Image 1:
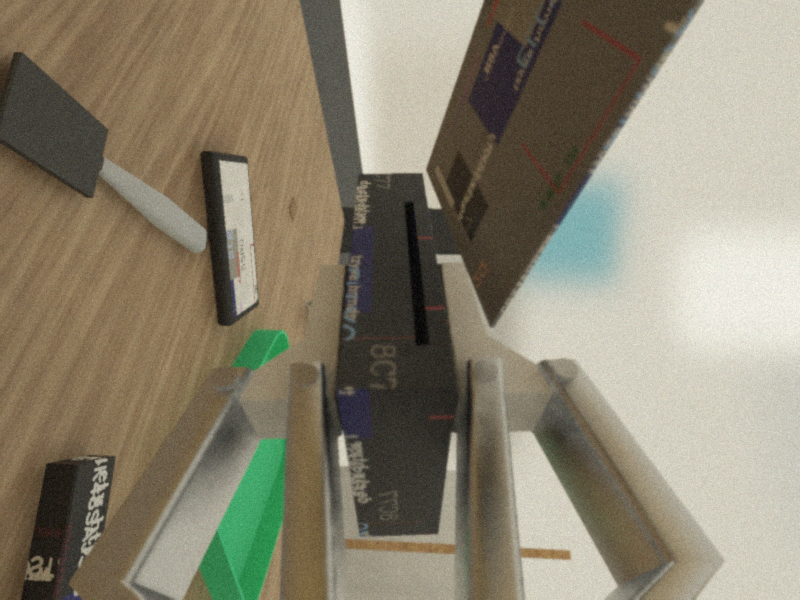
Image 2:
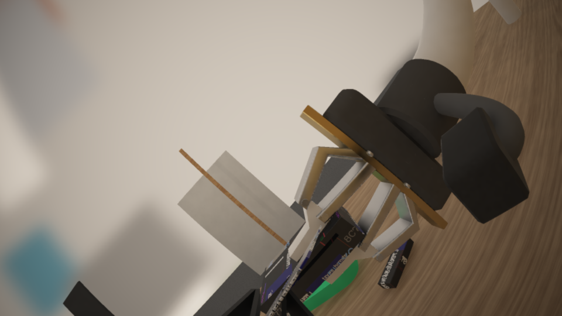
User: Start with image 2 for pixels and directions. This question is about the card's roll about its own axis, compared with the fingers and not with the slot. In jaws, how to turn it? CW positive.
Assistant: -30°

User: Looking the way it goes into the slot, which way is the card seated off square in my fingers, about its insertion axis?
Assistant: Clockwise

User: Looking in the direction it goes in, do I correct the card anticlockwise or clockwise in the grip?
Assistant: anticlockwise

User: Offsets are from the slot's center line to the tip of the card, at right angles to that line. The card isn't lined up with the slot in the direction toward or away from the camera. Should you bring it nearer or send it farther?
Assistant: Farther

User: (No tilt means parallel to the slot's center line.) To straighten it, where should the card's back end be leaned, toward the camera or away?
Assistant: It should be leaned away from the camera.

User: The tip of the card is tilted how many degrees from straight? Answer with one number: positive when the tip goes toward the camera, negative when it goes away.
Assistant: -14°

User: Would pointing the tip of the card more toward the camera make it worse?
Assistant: No

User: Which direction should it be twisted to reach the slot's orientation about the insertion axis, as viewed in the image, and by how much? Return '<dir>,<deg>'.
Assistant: clockwise,9

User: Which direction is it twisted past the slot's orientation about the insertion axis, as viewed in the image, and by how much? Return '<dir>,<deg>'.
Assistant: counterclockwise,9

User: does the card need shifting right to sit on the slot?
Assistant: yes

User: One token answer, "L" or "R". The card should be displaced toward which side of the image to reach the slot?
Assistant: R

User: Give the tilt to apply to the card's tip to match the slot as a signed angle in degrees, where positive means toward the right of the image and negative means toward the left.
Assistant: -8°

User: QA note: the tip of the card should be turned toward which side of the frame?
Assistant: Left
